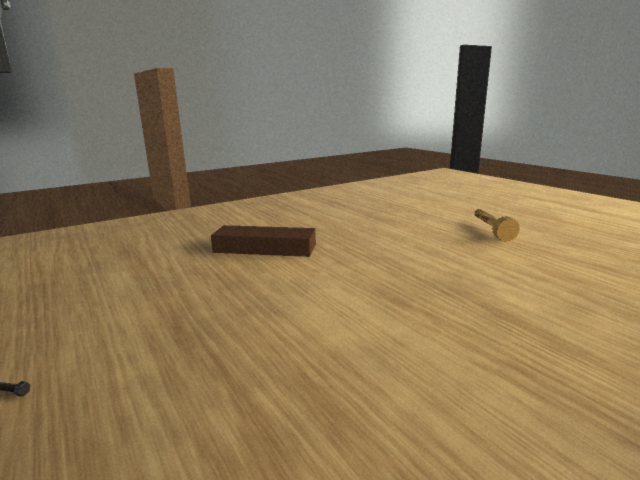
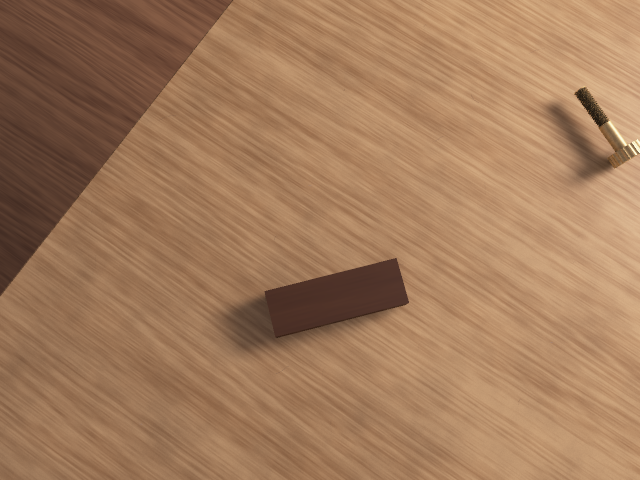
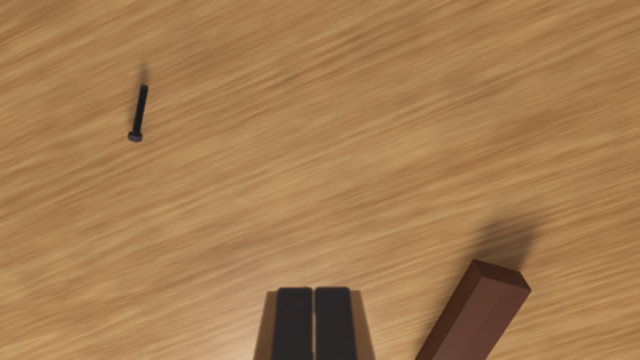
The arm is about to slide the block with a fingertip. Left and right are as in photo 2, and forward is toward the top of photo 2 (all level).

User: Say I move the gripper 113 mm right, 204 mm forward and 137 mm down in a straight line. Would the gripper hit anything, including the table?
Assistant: No
